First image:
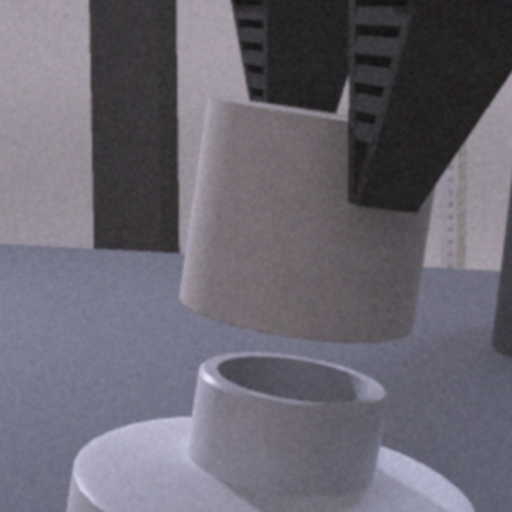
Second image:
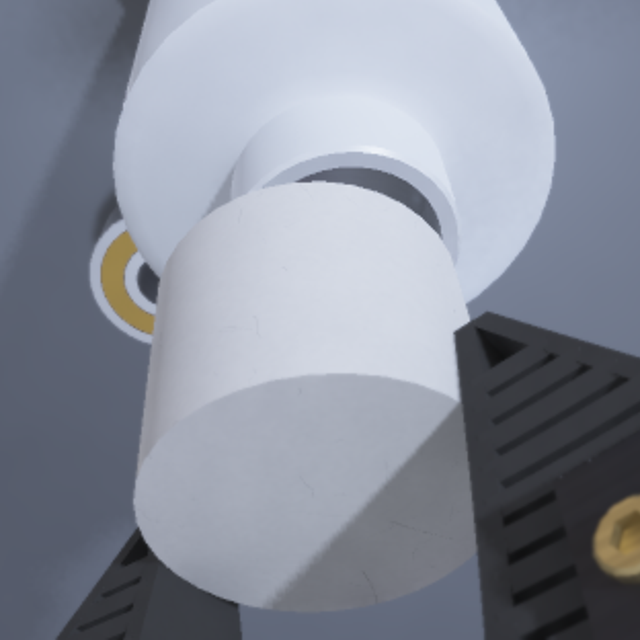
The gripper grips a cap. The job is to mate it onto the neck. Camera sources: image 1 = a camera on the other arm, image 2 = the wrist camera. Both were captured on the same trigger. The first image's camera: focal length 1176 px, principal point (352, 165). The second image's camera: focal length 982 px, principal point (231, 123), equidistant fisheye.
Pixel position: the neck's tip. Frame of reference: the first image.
(294, 378)
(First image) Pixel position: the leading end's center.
(296, 313)
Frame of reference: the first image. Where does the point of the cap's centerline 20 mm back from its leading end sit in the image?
(316, 185)
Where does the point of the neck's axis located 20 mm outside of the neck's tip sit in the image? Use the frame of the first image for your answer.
(314, 254)
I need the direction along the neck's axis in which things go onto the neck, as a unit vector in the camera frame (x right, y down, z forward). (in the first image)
[-0.16, 0.98, 0.07]
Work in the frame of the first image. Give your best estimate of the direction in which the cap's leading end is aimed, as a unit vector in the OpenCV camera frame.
[-0.15, 0.99, 0.06]
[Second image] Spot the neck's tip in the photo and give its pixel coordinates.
(346, 249)
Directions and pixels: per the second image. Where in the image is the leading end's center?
(308, 309)
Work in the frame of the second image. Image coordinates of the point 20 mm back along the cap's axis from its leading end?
(318, 429)
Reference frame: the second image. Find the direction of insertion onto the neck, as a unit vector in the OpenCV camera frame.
[0.02, -0.48, 0.88]
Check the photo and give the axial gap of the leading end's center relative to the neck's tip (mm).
11.4
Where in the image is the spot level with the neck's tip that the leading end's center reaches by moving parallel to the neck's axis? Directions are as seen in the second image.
(304, 252)
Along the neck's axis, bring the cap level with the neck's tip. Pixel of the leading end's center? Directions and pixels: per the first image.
(285, 385)
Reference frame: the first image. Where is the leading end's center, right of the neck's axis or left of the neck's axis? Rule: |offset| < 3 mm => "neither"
neither
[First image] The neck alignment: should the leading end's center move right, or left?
Right
